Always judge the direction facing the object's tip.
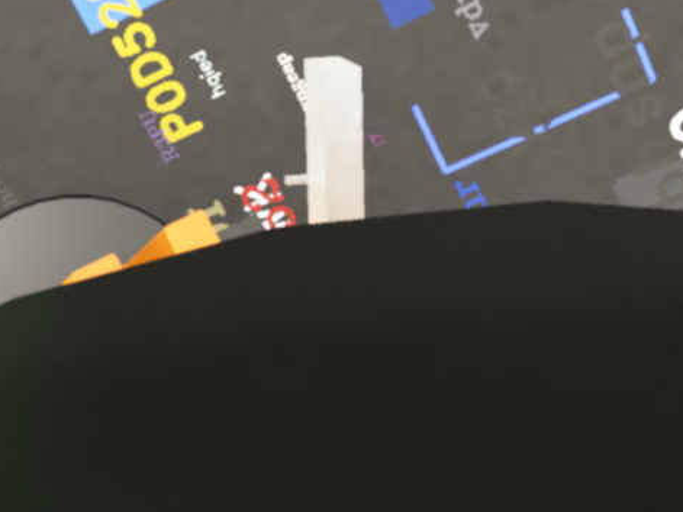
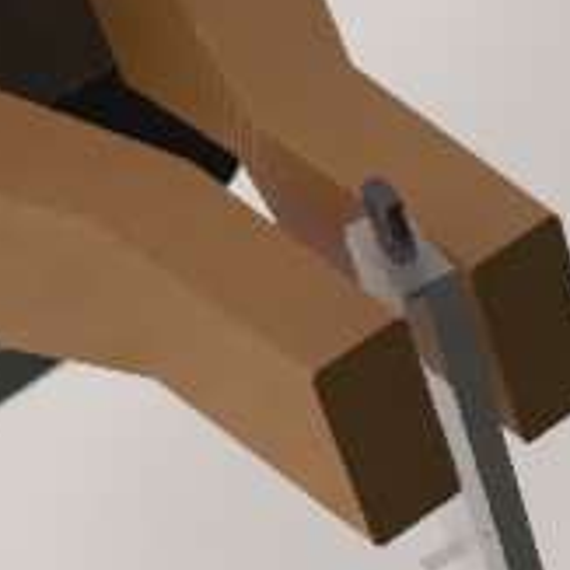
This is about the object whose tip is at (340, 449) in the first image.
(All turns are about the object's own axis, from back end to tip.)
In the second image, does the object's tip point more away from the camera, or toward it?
Toward
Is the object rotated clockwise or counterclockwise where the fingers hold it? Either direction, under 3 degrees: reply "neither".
Clockwise
